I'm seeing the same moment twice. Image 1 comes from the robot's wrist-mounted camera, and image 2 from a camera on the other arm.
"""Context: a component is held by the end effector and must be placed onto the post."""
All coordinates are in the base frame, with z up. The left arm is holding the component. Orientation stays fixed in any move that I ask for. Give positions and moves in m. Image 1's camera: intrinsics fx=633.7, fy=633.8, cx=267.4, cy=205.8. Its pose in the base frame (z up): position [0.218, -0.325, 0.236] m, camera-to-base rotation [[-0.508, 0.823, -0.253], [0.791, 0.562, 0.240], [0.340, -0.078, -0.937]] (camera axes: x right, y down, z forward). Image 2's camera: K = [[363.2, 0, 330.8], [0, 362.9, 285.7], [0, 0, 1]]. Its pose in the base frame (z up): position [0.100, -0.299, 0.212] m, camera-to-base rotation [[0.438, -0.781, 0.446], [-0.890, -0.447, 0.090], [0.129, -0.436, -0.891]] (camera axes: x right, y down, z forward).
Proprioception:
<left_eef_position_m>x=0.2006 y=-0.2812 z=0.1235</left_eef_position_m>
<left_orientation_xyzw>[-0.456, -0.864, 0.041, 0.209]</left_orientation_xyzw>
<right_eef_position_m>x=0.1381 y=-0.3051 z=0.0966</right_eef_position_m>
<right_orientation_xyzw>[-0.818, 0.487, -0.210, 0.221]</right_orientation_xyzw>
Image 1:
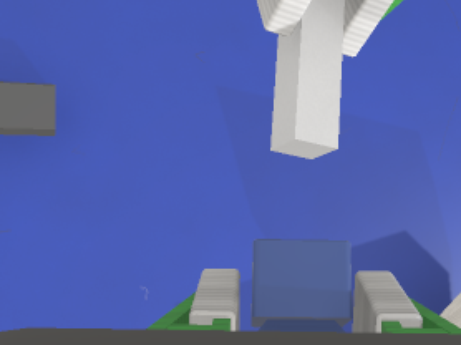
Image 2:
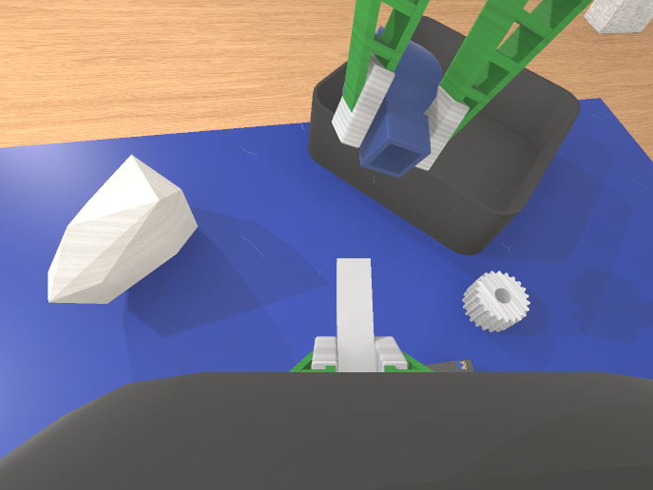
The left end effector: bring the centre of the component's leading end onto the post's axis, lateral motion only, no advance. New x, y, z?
x=0.1981 y=-0.2715 z=0.0996
